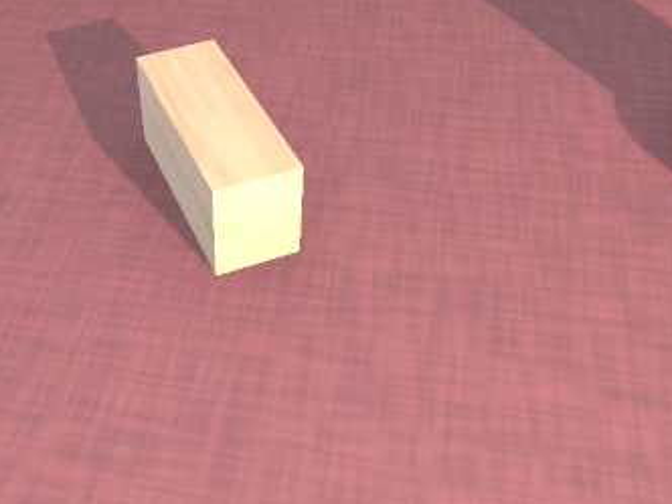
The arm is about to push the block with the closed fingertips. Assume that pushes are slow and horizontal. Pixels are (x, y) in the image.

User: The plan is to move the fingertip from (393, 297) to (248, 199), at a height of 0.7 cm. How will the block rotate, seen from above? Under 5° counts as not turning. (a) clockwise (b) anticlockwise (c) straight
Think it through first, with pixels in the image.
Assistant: In the image, it goes mostly left.
The center of mass is at (214, 151). Projected to the push's height, it's at (215, 177).
The push's line passes through the center of mass.
Pushing left, through the center of mass, slides it with almost no turn.
Answer: c
